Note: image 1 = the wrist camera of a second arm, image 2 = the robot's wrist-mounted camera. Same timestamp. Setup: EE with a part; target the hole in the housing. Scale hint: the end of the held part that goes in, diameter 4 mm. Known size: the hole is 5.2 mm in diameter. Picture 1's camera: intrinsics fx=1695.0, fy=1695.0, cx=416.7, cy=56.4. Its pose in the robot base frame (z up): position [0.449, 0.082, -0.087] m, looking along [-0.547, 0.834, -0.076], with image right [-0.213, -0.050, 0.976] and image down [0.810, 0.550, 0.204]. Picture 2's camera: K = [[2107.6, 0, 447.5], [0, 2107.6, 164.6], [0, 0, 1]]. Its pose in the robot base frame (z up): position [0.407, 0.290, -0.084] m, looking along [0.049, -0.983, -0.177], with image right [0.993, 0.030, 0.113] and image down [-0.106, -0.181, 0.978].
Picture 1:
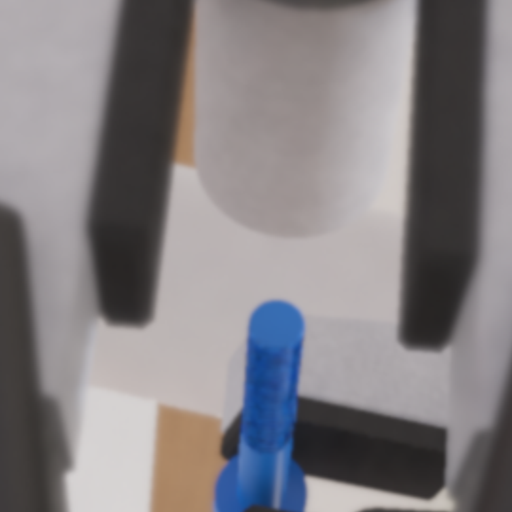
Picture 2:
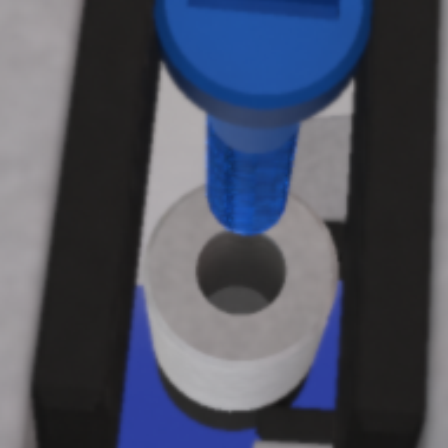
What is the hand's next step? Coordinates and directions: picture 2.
It's lined up and straight, so push it straight in.
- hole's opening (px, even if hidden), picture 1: (291, 158)
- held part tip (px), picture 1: (276, 323)
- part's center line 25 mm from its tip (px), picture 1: (262, 476)
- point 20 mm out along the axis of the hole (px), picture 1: (276, 324)
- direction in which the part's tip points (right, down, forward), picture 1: [0.11, -0.61, -0.79]
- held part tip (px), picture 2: (247, 196)
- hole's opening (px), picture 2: (241, 270)
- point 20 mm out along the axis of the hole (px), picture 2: (247, 195)
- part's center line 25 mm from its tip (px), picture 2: (259, 51)
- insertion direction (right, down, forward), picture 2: [-0.11, 0.23, 0.97]
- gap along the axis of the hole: 19.9 mm
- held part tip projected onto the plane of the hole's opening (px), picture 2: (241, 270)
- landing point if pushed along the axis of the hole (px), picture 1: (291, 158)
